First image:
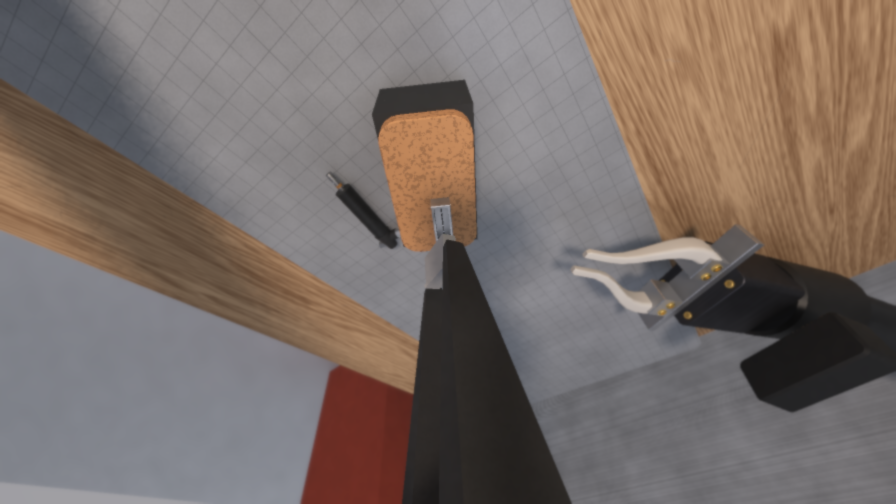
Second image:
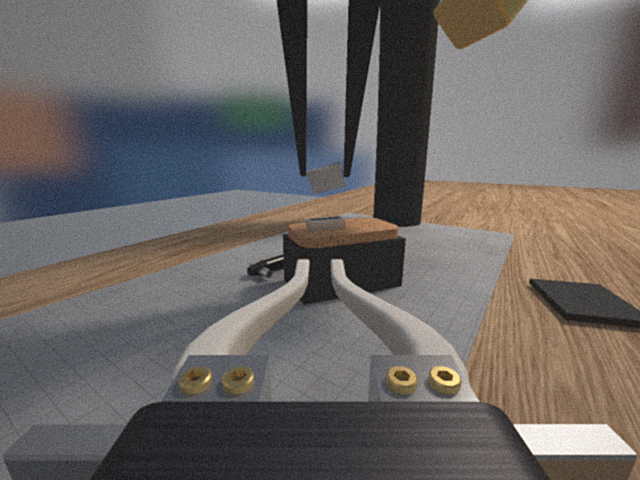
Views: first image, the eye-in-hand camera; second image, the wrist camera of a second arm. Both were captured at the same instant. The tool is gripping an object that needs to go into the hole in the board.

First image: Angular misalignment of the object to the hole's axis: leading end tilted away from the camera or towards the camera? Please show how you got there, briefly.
Leading end at [439, 247]
10 mm back along its center line: [440, 265]
If it were straight, that would be at [439, 261]
The difference has a component of 4.8 px away from the camera
At about 1.54 px/mm, that's 4.8 / 1.54 = 3.1 mm
Its tail end leans asin(3.1 / 10) = 18° that way, so its leading end points towards the camera
Answer: towards

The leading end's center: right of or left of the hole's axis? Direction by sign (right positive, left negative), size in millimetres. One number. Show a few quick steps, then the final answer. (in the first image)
Leading end at [439, 247], hole at [443, 227]
Gap along the axis ≈ 20.5 mm
Pushed straight in, it lands at [437, 221]
Its miss has a component of 5.2 px left
Scale that way ≈ 1.87 px/mm
Offset = 5.2 / 1.87 = 2.8 mm
Answer: -2.8

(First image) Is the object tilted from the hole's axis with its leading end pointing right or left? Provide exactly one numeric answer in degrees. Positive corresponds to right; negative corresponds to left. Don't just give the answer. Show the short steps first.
Leading end at [439, 247]
10 mm back along its center line: [440, 265]
If it were straight, that would be at [439, 261]
The difference has a component of 0.4 px right
At about 2.15 px/mm, that's 0.4 / 2.15 = 0.2 mm
Its tail end leans asin(0.2 / 10) = 1° that way, so its leading end points left
Answer: -1

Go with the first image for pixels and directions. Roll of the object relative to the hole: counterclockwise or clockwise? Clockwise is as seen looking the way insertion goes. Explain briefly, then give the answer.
Across its leading end, its midline runs from [432, 246] to [445, 248]
Matched to the hole, that would run from [432, 248] to [445, 246]
So it's rolled about 27° clockwise
Answer: clockwise

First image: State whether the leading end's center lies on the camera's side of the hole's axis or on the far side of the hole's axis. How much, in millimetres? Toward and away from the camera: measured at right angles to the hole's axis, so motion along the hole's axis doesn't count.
3.9 mm to the camera's side
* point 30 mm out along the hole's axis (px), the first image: [446, 266]
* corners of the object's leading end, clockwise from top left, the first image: [442, 233], [455, 235], [436, 259], [424, 258]
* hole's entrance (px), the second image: [325, 218]
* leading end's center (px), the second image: [329, 189]
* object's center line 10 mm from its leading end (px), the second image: [325, 176]
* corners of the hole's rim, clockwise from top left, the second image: [307, 218], [338, 216], [343, 218], [311, 221]
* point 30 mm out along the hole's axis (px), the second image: [326, 176]
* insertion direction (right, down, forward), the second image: [0.00, 0.96, 0.27]
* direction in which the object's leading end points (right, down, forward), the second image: [0.28, 0.88, 0.38]
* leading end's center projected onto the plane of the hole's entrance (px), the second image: [329, 217]

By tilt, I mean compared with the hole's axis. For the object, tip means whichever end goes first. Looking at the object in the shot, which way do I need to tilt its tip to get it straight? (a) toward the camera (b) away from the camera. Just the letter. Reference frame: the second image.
a

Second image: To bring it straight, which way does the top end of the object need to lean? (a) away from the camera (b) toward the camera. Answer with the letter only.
a
